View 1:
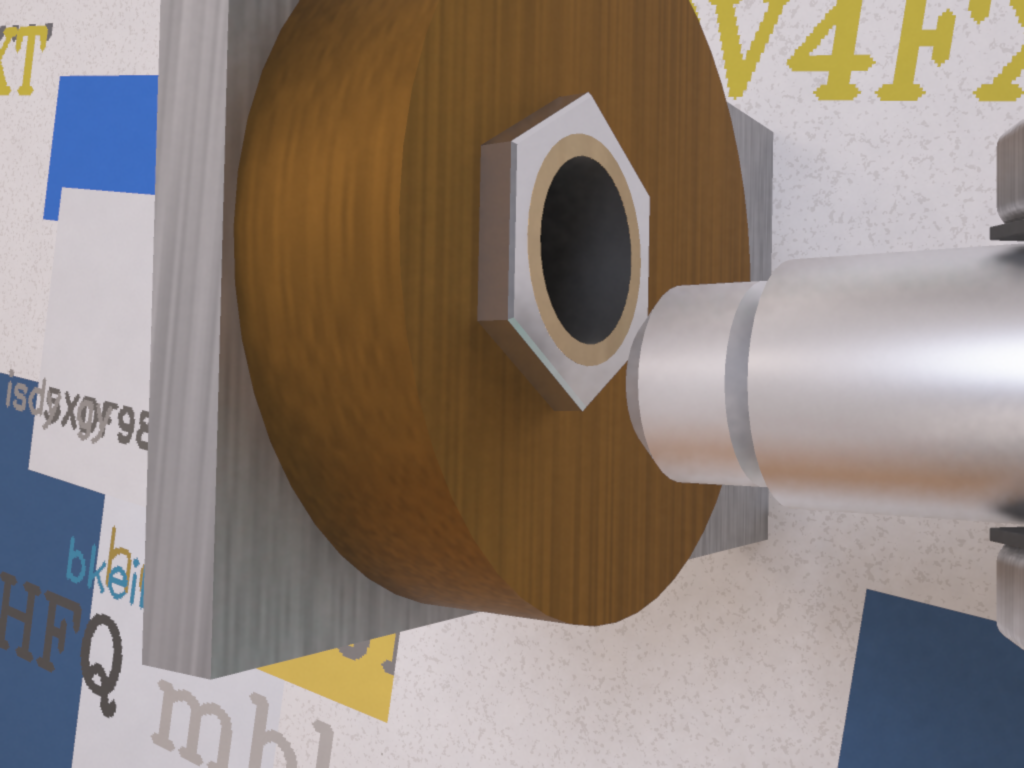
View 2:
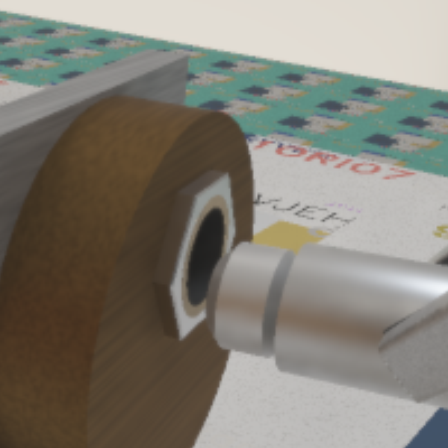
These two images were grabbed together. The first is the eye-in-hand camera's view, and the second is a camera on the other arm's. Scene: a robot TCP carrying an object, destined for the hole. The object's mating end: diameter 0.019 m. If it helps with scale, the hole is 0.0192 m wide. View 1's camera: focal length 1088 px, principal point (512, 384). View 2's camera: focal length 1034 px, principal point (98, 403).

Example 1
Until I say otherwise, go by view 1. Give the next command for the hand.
Swing the object's back end 2° further from the camera, pivoting on its tip. Shift the object 13.5 mm toward the top of the picture and 1.0 mm further from the camera. Then push it straight in.
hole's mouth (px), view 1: (588, 250)
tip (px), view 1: (659, 384)
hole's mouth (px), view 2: (206, 257)
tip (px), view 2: (219, 292)
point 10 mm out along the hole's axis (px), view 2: (255, 268)
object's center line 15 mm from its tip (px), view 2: (301, 308)
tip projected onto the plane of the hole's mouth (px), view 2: (177, 282)
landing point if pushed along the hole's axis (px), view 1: (588, 383)
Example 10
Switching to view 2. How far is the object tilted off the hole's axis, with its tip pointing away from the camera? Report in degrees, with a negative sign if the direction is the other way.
1
